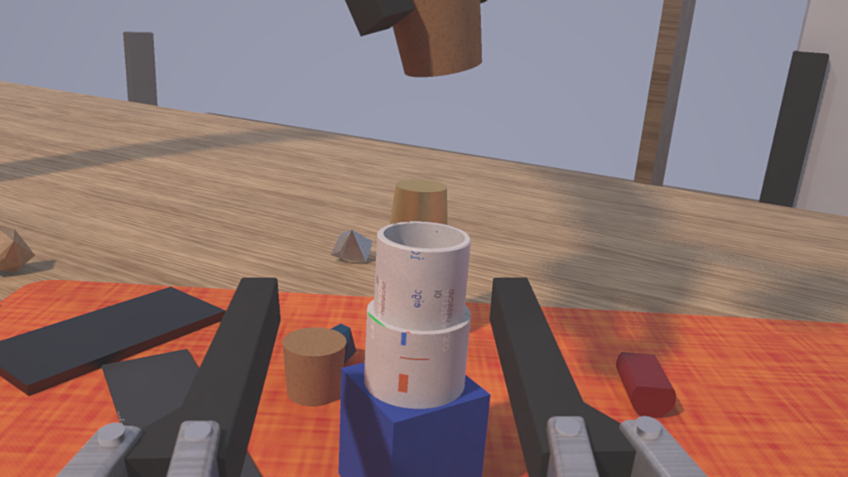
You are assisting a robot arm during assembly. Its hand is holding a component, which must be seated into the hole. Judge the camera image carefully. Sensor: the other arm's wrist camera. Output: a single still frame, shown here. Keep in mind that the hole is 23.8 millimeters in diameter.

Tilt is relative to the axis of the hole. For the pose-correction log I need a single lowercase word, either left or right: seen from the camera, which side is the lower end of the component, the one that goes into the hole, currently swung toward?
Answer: right
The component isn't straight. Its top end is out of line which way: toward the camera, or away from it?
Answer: toward
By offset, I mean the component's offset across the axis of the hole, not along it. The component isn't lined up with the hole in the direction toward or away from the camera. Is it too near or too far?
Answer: Too far
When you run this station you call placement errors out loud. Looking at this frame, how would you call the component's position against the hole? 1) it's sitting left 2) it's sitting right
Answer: 2
